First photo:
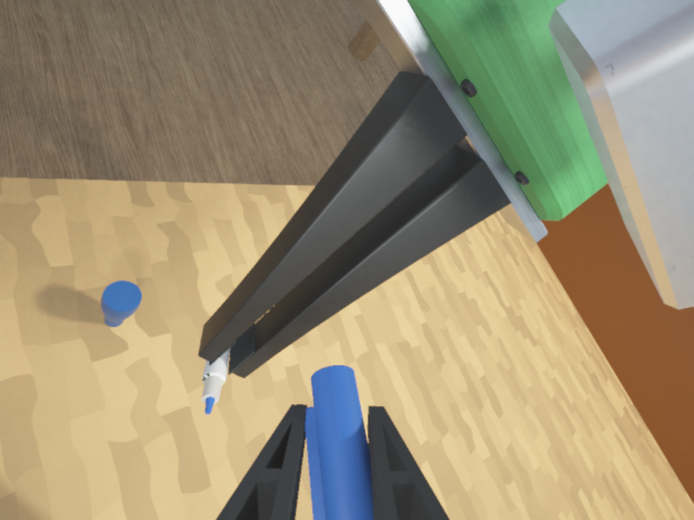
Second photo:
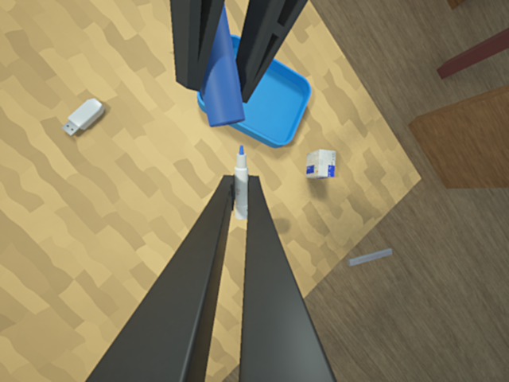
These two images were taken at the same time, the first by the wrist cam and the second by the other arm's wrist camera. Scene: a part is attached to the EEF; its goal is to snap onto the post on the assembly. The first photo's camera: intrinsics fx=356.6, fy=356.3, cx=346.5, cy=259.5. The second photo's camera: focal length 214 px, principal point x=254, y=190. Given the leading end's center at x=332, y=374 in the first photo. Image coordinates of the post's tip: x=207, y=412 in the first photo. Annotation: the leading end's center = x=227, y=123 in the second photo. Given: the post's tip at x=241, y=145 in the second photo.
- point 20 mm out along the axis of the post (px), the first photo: x=196, y=475
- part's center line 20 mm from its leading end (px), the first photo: x=345, y=461
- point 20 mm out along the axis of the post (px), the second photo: x=241, y=107
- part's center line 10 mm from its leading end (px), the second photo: x=220, y=88
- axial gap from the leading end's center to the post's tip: 17.2 mm
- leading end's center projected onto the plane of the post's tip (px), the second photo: x=229, y=177
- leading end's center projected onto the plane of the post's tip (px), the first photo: x=325, y=326
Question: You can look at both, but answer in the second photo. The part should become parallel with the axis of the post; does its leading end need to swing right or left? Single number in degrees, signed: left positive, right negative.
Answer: 11
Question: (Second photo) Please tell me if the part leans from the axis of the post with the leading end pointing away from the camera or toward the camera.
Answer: toward
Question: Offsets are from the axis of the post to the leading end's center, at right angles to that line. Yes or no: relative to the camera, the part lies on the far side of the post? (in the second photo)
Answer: No
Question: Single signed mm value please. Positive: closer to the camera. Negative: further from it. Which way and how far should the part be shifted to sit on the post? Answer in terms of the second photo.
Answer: -52.3
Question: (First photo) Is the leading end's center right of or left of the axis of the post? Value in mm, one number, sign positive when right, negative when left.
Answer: 34.6
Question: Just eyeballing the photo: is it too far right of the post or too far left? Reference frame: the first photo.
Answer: It's too far right.
